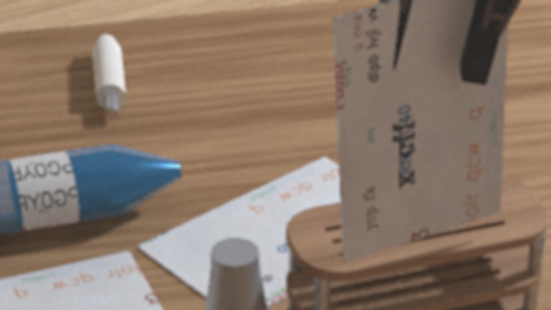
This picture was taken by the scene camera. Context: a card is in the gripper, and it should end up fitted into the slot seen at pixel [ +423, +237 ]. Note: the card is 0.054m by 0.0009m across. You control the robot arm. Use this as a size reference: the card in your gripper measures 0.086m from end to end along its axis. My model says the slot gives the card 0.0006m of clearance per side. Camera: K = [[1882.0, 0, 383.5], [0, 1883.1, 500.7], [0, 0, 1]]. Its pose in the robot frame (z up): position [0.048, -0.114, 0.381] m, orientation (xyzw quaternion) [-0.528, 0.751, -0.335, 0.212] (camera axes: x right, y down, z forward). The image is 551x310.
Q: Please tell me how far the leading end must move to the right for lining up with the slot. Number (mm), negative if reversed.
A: 0.2

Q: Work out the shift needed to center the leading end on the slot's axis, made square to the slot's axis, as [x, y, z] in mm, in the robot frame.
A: [6.8, -3.2, 0.0]

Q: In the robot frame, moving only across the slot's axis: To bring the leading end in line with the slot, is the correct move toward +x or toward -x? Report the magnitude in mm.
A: +x, 6.8 mm

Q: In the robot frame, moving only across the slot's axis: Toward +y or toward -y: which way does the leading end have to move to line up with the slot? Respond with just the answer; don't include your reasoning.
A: -y

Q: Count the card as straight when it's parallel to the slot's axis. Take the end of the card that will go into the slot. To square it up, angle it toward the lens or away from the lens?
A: Toward the lens

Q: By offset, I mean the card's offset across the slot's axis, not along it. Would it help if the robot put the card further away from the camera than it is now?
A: Yes

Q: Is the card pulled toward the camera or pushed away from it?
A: pulled

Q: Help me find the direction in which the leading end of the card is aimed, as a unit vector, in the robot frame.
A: [0.05, -0.07, -1.00]

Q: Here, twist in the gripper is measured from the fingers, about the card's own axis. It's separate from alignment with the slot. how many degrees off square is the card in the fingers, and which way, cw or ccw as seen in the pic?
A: 25.4° ccw

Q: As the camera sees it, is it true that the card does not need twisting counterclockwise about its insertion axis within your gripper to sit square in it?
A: Yes

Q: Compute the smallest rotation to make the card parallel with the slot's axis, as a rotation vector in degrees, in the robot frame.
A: [4, 3, 0]

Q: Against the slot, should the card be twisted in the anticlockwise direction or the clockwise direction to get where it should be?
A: clockwise

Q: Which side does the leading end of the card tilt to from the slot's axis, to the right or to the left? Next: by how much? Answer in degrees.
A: right, 2.6°

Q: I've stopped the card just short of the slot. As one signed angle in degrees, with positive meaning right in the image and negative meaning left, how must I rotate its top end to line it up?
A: 2.6°

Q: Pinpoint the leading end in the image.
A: [422, 236]

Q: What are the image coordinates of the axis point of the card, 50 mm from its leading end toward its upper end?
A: [422, 101]

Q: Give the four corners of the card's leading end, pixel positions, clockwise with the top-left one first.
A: [346, 260], [495, 212], [496, 213], [347, 262]

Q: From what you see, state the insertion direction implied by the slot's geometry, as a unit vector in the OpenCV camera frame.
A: [-0.04, 0.73, 0.69]

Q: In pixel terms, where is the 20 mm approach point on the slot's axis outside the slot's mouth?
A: [426, 183]

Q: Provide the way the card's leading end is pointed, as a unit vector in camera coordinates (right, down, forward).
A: [0.01, 0.67, 0.74]

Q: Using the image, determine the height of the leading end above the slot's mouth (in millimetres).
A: 5.7 mm

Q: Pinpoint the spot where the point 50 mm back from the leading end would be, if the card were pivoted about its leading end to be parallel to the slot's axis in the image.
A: [431, 94]

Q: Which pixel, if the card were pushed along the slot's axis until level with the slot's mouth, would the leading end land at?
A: [421, 252]

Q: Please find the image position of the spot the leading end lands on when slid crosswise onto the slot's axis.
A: [424, 222]
